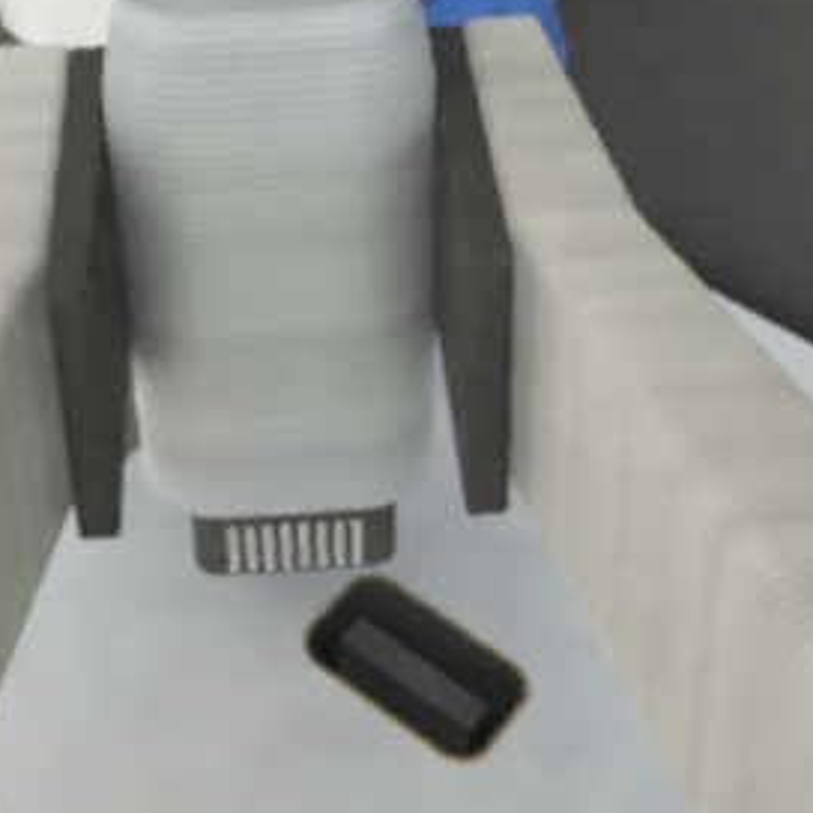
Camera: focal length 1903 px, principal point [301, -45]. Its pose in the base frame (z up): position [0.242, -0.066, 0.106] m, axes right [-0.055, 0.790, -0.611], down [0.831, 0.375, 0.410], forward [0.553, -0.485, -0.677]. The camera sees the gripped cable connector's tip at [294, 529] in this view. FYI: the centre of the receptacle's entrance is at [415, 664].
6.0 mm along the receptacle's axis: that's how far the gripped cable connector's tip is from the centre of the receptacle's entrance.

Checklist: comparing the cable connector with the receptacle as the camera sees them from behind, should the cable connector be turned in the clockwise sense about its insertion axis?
Yes
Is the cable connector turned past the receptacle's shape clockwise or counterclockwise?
counterclockwise
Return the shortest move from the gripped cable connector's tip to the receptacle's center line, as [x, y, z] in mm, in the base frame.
[0.2, 8.7, -1.1]
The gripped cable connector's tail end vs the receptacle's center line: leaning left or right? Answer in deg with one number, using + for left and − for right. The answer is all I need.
7
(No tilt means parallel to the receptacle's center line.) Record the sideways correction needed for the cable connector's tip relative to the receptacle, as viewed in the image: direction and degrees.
Left, 7°
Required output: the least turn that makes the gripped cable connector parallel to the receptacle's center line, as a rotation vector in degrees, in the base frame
[0, 0, -8]
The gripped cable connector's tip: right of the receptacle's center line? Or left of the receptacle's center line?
left
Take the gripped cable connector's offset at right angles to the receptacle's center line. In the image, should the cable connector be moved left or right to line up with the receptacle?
Right
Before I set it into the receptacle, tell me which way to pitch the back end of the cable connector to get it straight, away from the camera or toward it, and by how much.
Toward the camera by 4°
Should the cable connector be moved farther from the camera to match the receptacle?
No
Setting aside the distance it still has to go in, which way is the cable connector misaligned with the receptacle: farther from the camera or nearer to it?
Farther
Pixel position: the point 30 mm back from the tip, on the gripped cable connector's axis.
[270, 104]
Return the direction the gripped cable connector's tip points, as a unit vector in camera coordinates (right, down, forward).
[0.04, 0.87, 0.50]
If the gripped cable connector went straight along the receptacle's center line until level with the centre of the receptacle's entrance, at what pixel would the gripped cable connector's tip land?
[287, 594]
